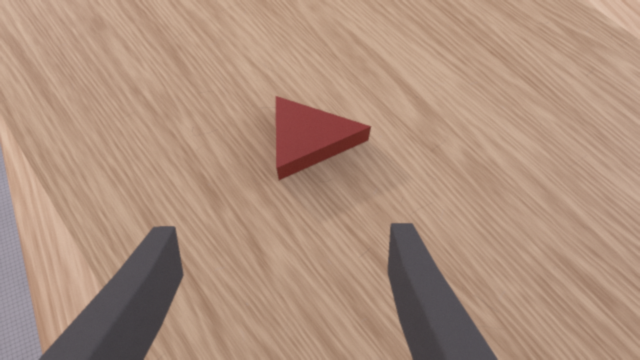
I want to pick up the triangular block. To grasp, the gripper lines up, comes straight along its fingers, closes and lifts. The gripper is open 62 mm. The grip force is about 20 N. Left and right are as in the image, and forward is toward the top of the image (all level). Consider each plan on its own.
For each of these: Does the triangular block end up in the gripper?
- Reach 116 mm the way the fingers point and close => No.
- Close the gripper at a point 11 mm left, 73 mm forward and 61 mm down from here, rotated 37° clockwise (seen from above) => No.
